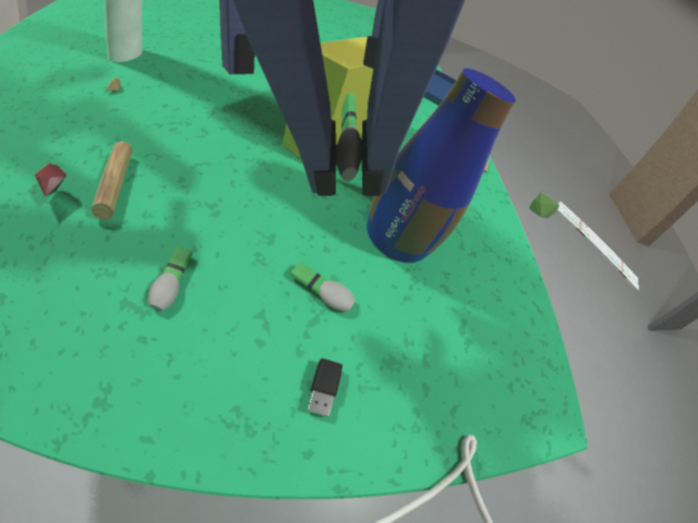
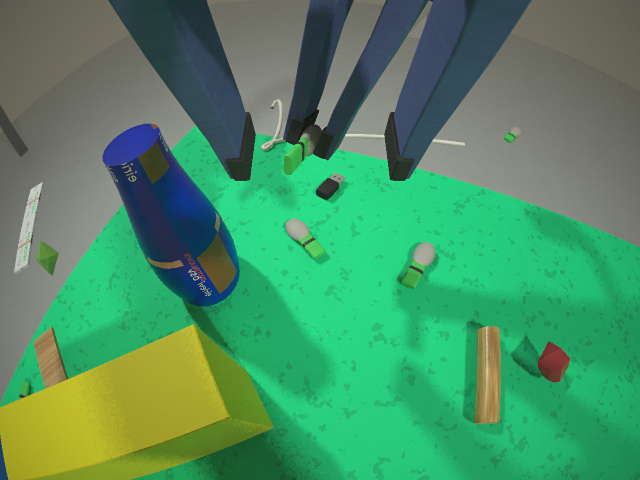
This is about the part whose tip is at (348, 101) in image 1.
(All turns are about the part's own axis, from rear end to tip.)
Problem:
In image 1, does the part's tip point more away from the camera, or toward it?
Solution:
Away

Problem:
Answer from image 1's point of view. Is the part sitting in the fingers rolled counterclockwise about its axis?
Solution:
No

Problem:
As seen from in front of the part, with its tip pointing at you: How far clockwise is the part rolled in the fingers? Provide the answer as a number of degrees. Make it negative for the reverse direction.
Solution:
-15
